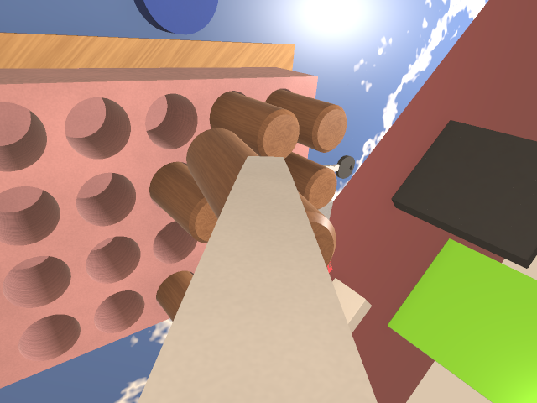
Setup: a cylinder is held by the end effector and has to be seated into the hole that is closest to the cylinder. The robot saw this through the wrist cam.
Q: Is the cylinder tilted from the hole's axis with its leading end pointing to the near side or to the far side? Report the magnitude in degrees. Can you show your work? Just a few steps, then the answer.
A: Leading end at [214, 155]
20 mm back along its center line: [229, 174]
If it were straight, that would be at [242, 171]
The difference has a component of 8.7 px to the near side
At about 2.06 px/mm, that's 8.7 / 2.06 = 4.2 mm
Its rear end leans asin(4.2 / 20) = 12° that way, so its leading end points to the far side
=> 12 degrees to the far side

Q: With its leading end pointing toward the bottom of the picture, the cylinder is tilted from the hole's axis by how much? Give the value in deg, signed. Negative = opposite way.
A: -9

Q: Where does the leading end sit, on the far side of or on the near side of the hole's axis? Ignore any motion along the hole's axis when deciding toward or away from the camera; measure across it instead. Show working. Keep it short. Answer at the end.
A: Leading end at [214, 155], hole at [172, 122]
Gap along the axis ≈ 37.3 mm
Pushed straight in, it lands at [175, 132]
Its miss has a component of 7.2 px to the far side
Scale that way ≈ 1.92 px/mm
Offset = 7.2 / 1.92 = 3.8 mm
=> far side

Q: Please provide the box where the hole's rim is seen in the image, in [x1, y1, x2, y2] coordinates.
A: [145, 93, 197, 149]

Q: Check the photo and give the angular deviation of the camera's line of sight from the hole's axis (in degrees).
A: 28

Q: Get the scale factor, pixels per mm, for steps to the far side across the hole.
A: 1.9

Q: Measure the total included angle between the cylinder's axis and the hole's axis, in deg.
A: 15
